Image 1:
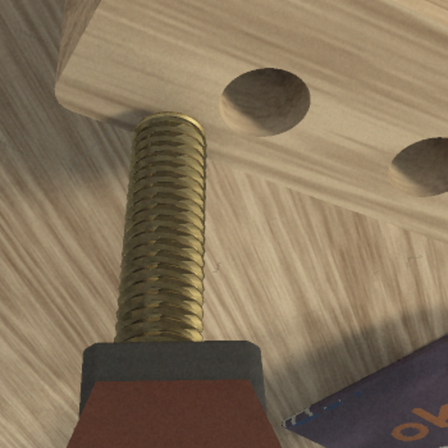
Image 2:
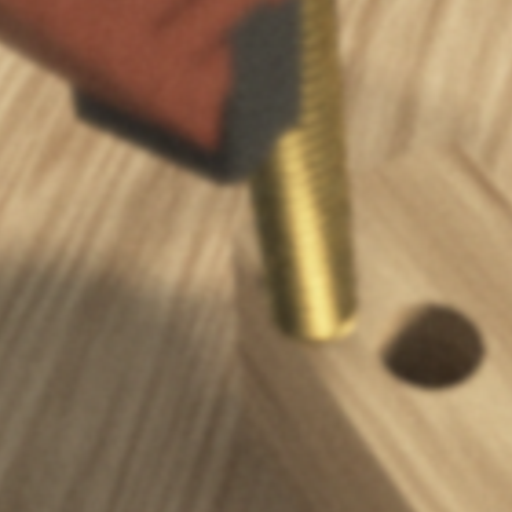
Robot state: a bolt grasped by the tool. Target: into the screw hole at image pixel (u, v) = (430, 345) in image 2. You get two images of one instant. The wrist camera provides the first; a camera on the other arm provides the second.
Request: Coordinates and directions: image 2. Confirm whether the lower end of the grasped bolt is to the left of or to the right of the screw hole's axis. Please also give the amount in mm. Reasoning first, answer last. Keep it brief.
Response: Tip at (313,311), screw hole at (430,345)
Gap along the axis ≈ 1.2 mm
Pushed straight in, it lands at (313,319)
Its miss has a component of 118.8 px to the left
Scale that way ≈ 11.52 px/mm
Offset = 118.8 / 11.52 = 10.3 mm
Answer: left, 10.3 mm
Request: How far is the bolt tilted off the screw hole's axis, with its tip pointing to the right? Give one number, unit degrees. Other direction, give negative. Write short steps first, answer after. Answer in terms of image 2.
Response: Tip at (313,311)
20 mm back along its center line: (294,151)
If it were straight, that would be at (315,146)
The difference has a component of 19.6 px to the left
At about 13.44 px/mm, that's 19.6 / 13.44 = 1.5 mm
Its back end leans asin(1.5 / 20) = 4° that way, so its tip points to the right
Answer: 4
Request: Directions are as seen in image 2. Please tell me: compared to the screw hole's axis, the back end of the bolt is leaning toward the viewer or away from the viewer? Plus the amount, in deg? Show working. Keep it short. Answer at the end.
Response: If it were straight, the bolt would be seen about 38° from end-on
It's seen about 37° from end-on
Its back end leans 38 - 37 = 1° toward the viewer, so its tip points away from the viewer
Answer: toward, 1°
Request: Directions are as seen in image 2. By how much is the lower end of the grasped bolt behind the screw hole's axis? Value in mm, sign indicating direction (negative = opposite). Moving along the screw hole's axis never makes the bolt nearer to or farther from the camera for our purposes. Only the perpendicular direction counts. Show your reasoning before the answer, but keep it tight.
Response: Image 2: tip at (313,311), screw hole at (430,345)
Image 1: tip at (169,135), screw hole at (264,103)
Let g be the gap along the axis, d the offset away from image 2's camera, and s the offset to the right in image 2
s ≈ -10.3 mm
In image 2 it looks 1.6 mm out along the axis: 0.6 g + 0.8 d + 0.06 s = 1.6
In image 1 it looks 1.9 mm out along the axis: 0.67 g - 0.71 d - 0.24 s = 1.9
Solving: g = 1.2 mm, d = 1.9 mm
Answer: 1.9
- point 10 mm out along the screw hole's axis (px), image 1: (273,171)
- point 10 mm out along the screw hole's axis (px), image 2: (440,271)
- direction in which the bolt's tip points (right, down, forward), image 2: [0.08, 0.51, 0.85]
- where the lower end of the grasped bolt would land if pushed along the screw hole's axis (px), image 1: (169,127)
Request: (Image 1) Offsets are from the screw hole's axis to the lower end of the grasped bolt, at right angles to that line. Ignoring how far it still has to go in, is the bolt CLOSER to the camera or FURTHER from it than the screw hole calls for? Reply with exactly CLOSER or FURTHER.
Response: FURTHER
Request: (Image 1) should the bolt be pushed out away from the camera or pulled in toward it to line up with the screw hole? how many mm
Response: pulled in toward the camera, 2.3 mm
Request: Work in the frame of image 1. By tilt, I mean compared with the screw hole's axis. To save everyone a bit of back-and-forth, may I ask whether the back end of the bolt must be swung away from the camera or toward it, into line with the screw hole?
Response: Toward
